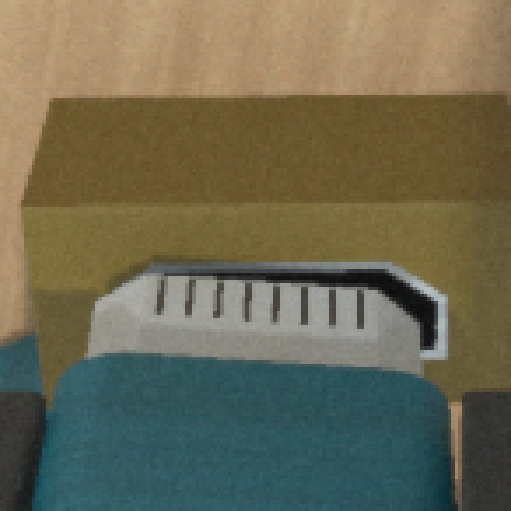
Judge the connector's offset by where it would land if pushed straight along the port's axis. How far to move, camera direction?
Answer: 2.0 mm away from the camera.
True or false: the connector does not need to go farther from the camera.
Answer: False
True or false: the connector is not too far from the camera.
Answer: True
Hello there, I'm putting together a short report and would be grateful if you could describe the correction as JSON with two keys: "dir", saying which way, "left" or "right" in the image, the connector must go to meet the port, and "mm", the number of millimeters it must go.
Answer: {"dir": "right", "mm": 1.2}
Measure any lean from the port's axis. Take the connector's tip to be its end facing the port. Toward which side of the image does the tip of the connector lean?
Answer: Left
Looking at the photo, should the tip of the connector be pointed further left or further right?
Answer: It should be pointed further right.
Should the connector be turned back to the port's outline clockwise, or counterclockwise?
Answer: counterclockwise
